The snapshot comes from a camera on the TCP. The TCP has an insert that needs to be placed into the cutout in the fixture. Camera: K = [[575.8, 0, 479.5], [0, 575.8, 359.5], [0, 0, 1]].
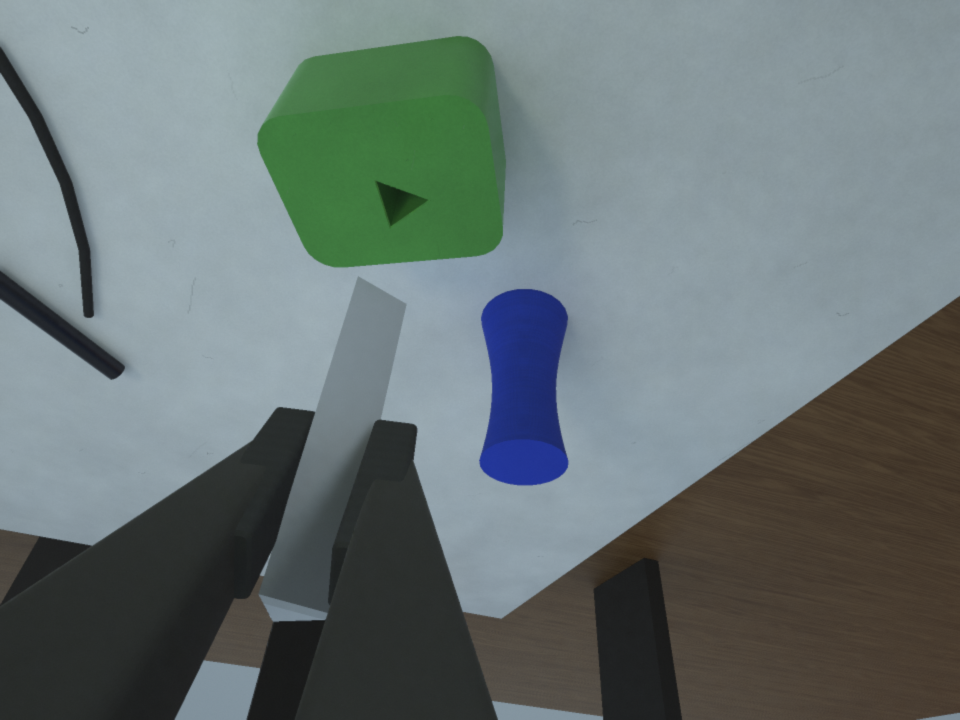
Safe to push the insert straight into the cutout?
Not yet. Swing the insert's rear end 2.0° towards the camera, pivoting on its tip. Twist it 16.8° counterclockwise, as seen from its rear end. Then guide it straight in.
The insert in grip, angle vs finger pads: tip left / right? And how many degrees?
Right, 1.2°
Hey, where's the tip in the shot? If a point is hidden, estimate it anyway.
[375, 296]
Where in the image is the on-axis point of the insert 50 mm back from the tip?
[317, 507]
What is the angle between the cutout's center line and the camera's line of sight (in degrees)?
35.6°
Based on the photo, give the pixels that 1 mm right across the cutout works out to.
3.9
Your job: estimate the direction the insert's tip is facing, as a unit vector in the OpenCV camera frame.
[0.08, -0.77, 0.63]
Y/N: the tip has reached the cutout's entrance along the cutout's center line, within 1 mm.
No
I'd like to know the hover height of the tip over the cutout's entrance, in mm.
35 mm
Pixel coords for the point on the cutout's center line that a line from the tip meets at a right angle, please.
[375, 295]
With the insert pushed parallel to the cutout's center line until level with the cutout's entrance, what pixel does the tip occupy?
[398, 204]
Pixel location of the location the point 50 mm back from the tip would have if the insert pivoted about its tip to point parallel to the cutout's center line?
[323, 504]
